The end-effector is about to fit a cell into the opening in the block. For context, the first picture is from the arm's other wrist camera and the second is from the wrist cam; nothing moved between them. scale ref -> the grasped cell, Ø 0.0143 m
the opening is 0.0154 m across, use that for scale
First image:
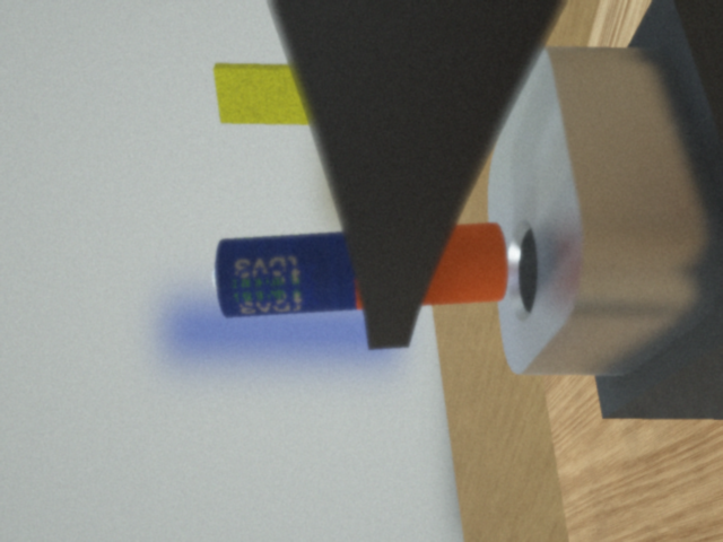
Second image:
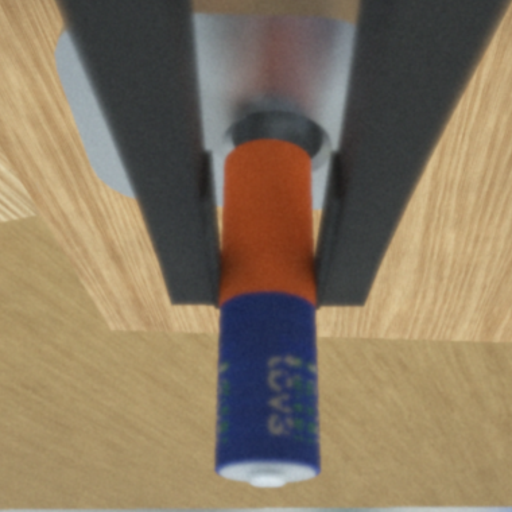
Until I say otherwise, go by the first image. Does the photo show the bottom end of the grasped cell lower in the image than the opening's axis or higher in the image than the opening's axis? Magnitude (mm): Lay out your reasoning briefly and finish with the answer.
Tip at (499, 261), opening at (521, 270)
Gap along the axis ≈ 4.2 mm
Pushed straight in, it lands at (522, 261)
Its miss has a component of 8.9 px toward the top of the picture
Scale that way ≈ 5.51 px/mm
Offset = 8.9 / 5.51 = 1.6 mm
Answer: Higher, 1.6 mm
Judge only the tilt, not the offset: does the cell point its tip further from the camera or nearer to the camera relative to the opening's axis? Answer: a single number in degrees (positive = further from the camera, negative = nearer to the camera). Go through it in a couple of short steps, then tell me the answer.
If it were straight, the cell would be seen about 76° from end-on
It's seen about 77° from end-on
Its back end leans 77 - 76 = 1° further from the camera, so its tip points nearer to the camera
Answer: -1
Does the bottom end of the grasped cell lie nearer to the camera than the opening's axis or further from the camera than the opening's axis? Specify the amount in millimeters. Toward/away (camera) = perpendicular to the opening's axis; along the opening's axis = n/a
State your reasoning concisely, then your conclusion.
The first image: tip at (499, 261), opening at (521, 270)
The second image: tip at (267, 163), opening at (276, 147)
Let g be the gap along the axis, d the offset away from the first image's camera, and s the offset downward in the first image
s ≈ -1.6 mm
In the first image it looks 4.0 mm out along the axis: 0.96 g + 0.28 d = 4.0
In the second image it looks -1.3 mm across the axis (right is positive): -0.43 d + 0.9 s = -1.3
Solving: g = 4.3 mm, d = -0.3 mm
Answer: Nearer, 0.3 mm
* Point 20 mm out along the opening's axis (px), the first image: (411, 269)
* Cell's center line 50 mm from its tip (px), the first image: (223, 278)
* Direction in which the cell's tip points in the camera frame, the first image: [1.00, -0.06, 0.01]
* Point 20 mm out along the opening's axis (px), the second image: (269, 250)
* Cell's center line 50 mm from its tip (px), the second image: (267, 473)
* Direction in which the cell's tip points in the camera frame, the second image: [0.02, -0.90, 0.44]
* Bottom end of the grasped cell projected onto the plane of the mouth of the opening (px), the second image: (269, 143)
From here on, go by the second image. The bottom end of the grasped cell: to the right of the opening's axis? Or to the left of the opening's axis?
Left
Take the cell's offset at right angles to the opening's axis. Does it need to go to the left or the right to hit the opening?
right
